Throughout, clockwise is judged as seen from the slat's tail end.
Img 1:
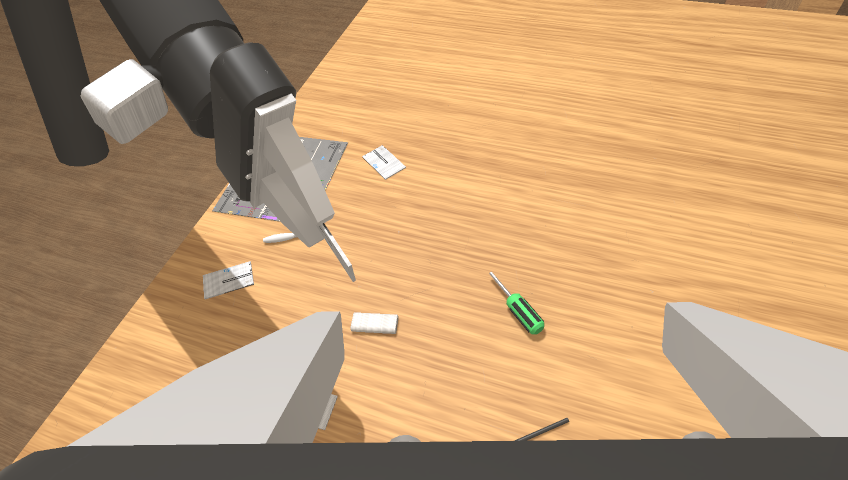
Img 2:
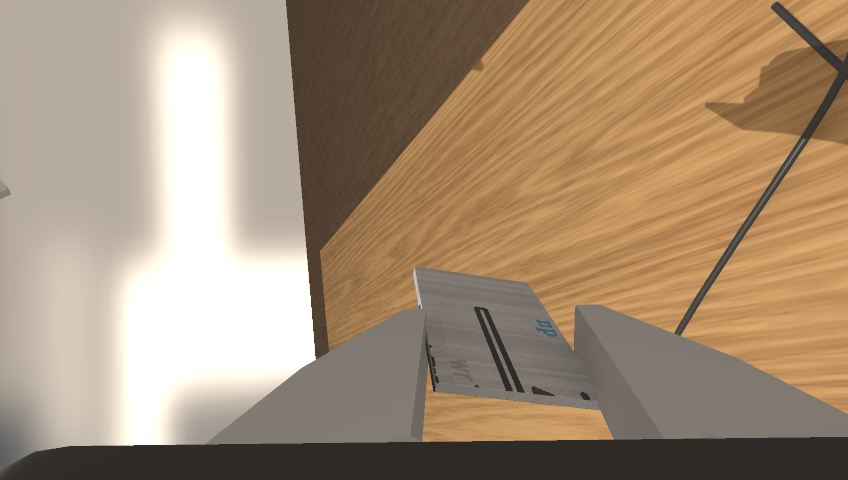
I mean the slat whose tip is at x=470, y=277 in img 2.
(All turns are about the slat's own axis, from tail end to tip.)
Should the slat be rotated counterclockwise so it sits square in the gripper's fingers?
yes
